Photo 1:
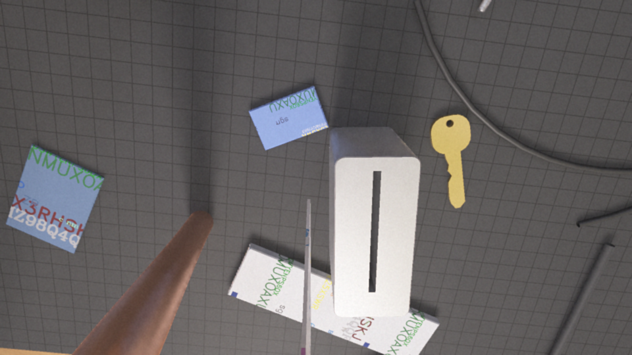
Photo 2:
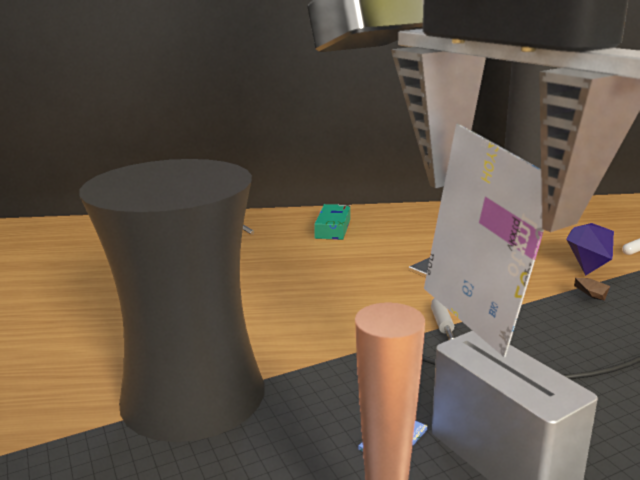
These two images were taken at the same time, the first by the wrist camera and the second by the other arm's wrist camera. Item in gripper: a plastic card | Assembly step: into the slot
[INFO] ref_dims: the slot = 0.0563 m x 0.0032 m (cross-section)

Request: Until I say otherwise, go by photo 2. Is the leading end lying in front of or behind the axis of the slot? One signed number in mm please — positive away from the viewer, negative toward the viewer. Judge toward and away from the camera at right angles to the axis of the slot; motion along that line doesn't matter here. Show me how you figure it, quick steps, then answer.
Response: Photo 2: leading end at x=461, y=320, slot at x=505, y=366
Photo 1: leading end at x=309, y=266, slot at x=374, y=235
Let g be the gap along the axis, d the offset away from photo 2's camera, and s the offset to the right in photo 2
s ≈ -21.8 mm
In photo 2 it looks 17.5 mm out along the axis: 0.84 g + 0.55 d + 0.02 s = 17.5
In photo 1 it looks -23.8 mm across the axis (right is positive): 0.91 d + 0.4 s = -23.8
Solving: g = 32.2 mm, d = -16.6 mm
Answer: -16.6
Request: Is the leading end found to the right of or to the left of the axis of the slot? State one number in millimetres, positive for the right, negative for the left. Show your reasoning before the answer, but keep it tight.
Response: Leading end at x=461, y=320, slot at x=505, y=366
Gap along the axis ≈ 32.1 mm
Pushed straight in, it lands at x=457, y=379
Its miss has a component of 46.6 px to the left
Scale that way ≈ 2.14 px/mm
Offset = 46.6 / 2.14 = 21.8 mm
Answer: -21.8
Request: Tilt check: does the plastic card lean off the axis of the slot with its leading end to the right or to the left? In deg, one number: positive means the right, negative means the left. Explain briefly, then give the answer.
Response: Leading end at x=461, y=320
50 mm back along its center line: x=484, y=228
If it were straight, that would be at x=469, y=219
The difference has a component of 16.7 px to the right
At about 2.43 px/mm, that's 16.7 / 2.43 = 6.9 mm
Its back end leans asin(6.9 / 50) = 8° that way, so its leading end points to the left
Answer: -8
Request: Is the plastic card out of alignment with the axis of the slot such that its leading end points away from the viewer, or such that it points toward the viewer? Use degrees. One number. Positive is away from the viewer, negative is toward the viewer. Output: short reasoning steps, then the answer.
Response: If it were straight, the plastic card would be seen about 60° from end-on
It's seen about 52° from end-on
Its back end leans 60 - 52 = 8° toward the viewer, so its leading end points away from the viewer
Answer: 8
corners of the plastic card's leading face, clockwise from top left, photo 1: x=307, y=202, x=310, y=202, x=311, y=318, x=308, y=318
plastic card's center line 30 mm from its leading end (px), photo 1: x=307, y=344
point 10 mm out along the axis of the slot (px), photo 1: x=378, y=247
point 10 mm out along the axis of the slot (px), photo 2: x=507, y=349
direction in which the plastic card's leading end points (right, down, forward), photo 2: [-0.07, 0.84, 0.54]
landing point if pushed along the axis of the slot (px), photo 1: x=310, y=223
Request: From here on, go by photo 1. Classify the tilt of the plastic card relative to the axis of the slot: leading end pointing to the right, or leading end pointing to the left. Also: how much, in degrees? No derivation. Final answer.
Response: right, 2 degrees
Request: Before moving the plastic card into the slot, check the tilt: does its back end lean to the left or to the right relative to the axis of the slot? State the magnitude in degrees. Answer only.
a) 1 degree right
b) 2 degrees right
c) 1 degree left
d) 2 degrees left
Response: d
